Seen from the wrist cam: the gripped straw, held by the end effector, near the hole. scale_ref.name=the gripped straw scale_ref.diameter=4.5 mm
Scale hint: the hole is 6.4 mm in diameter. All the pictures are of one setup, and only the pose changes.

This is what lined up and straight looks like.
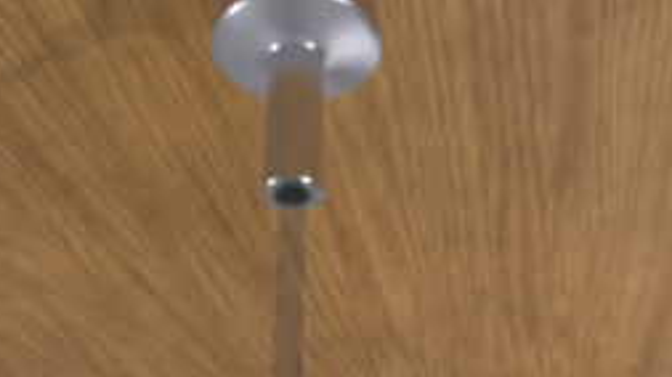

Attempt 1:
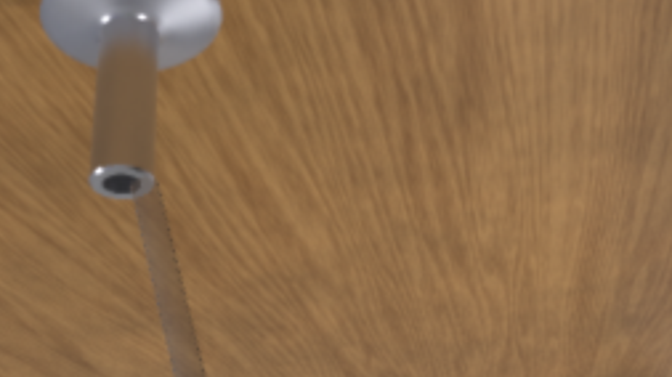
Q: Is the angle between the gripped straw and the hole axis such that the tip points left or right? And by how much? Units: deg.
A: Left, 13°
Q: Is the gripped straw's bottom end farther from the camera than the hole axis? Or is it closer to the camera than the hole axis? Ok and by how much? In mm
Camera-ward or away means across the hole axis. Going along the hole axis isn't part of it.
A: Closer, 4.9 mm

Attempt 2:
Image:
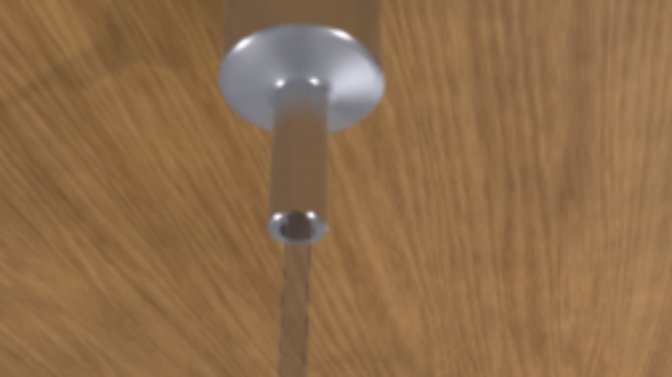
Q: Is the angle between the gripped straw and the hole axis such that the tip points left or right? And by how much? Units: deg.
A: Right, 1°
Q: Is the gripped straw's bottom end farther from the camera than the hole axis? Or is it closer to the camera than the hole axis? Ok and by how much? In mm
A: Closer, 3.7 mm

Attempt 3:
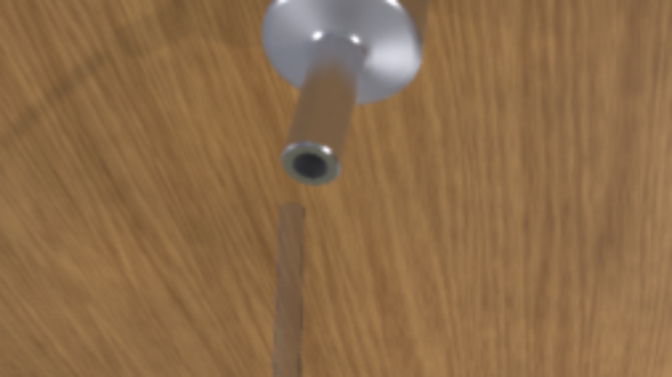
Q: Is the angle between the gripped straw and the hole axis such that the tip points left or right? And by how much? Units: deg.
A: Left, 11°
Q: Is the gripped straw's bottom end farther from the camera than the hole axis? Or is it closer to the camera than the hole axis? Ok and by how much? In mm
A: Farther, 1.0 mm

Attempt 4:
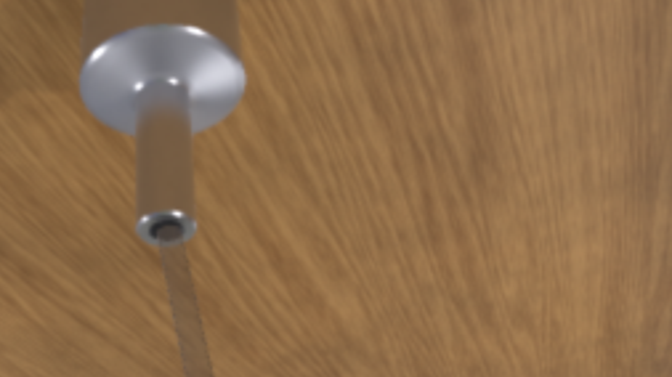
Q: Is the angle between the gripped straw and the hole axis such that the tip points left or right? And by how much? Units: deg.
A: Left, 8°
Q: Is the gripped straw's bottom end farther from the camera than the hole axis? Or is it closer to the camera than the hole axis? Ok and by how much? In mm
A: Closer, 1.2 mm

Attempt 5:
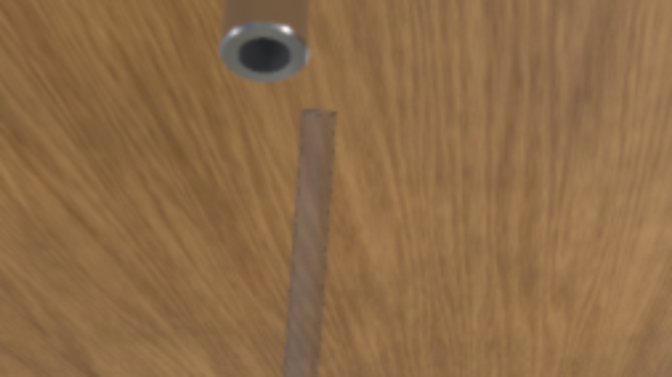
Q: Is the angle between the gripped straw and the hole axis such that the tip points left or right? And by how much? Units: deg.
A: Right, 2°
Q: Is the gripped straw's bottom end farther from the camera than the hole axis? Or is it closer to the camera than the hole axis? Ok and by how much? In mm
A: Farther, 6.6 mm

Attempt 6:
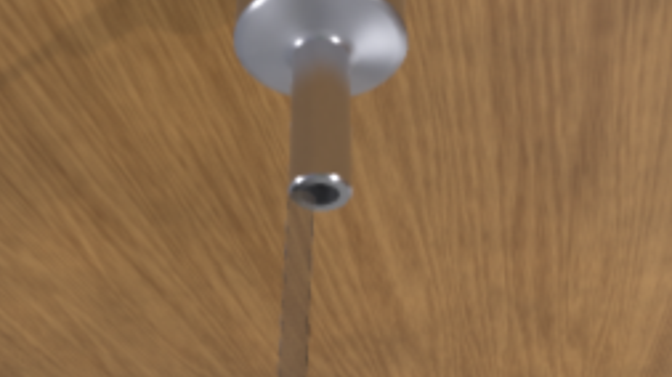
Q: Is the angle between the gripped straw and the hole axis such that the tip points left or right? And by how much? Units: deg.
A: Right, 1°
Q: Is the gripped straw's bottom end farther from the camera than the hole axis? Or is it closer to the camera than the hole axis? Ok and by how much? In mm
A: Closer, 0.3 mm

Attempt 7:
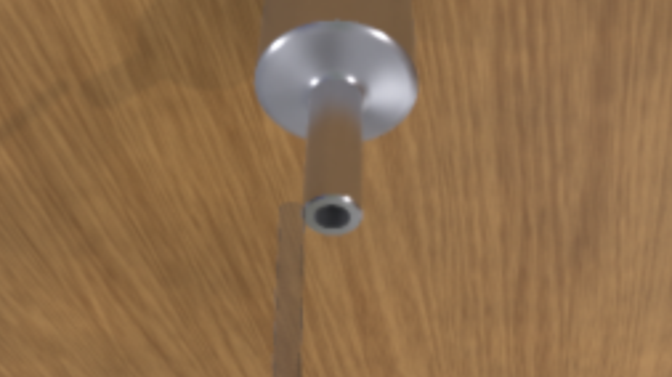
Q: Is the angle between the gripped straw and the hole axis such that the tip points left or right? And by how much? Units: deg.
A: Left, 2°
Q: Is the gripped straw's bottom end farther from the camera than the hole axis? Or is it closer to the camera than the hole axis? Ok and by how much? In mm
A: Closer, 4.0 mm
